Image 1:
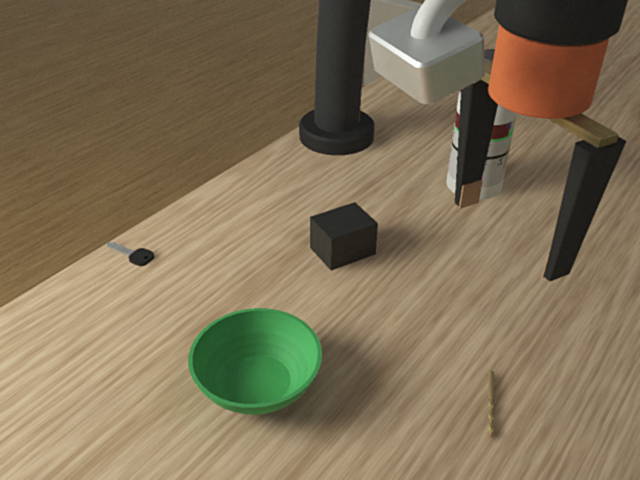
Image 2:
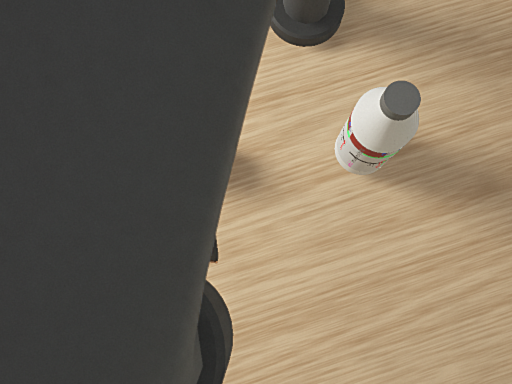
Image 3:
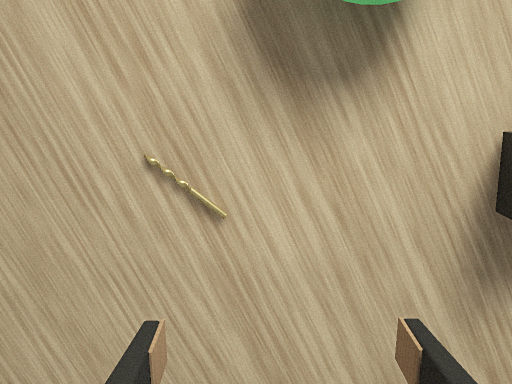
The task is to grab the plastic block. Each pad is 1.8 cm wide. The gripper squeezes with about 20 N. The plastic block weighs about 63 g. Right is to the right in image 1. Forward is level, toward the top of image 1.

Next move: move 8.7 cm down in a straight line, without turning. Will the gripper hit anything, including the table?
No
